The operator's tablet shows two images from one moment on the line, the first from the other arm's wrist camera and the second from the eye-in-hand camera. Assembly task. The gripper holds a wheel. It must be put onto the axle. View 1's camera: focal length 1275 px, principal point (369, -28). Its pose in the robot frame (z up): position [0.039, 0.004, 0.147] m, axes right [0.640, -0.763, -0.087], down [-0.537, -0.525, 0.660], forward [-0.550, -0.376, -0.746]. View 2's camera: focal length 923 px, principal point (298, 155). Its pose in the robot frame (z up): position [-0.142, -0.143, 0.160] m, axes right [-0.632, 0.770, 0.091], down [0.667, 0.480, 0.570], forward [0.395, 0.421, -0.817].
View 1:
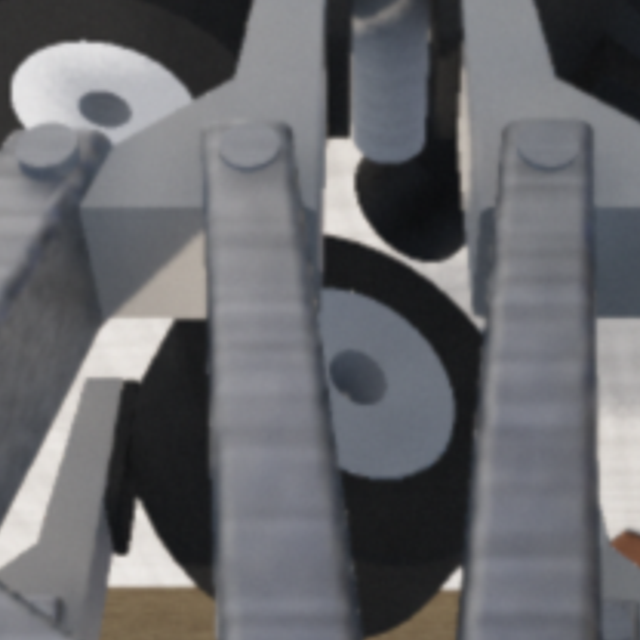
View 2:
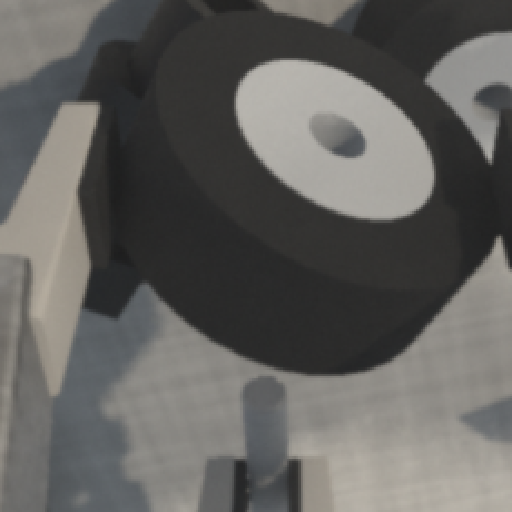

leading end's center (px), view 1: (358, 377)
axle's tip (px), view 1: (388, 141)
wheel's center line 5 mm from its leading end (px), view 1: (342, 399)
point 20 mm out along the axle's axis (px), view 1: (387, 261)
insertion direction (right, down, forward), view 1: [0.00, -0.80, -0.59]
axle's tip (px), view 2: (264, 392)
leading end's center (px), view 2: (279, 227)
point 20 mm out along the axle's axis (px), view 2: (259, 317)
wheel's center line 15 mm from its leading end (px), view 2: (323, 156)
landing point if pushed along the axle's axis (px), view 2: (284, 398)
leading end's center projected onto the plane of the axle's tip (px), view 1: (356, 148)
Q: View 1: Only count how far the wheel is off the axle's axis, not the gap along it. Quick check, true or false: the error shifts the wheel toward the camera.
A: True
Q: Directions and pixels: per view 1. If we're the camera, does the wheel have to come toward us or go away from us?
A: away from us
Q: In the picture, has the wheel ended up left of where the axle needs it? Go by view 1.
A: Yes
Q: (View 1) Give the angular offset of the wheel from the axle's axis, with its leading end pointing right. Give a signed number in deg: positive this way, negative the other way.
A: +25
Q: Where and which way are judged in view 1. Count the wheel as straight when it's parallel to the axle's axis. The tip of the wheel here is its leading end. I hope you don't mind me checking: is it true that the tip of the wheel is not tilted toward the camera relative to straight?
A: Yes
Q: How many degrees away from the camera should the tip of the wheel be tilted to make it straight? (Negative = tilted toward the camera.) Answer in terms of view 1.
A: -2°
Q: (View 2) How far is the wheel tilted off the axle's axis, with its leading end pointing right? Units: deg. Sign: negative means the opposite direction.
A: -25
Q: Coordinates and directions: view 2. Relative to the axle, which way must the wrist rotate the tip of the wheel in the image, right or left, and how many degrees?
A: Right, 25 degrees
